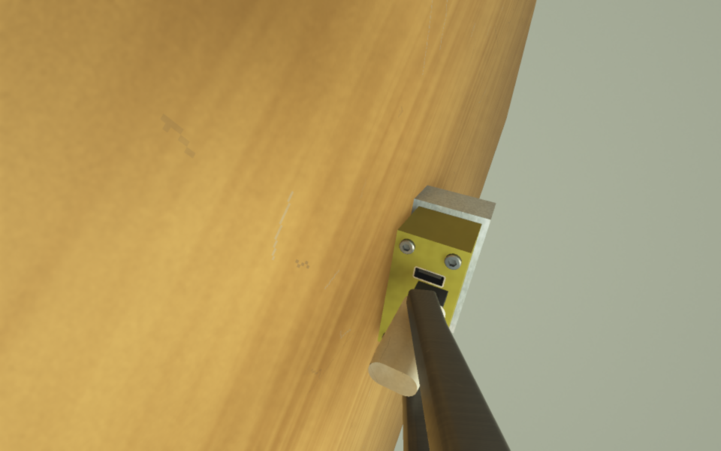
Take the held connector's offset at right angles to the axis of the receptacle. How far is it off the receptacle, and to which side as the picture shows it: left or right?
3.5 mm to the right
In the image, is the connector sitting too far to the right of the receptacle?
Yes
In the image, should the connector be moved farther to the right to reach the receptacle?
No
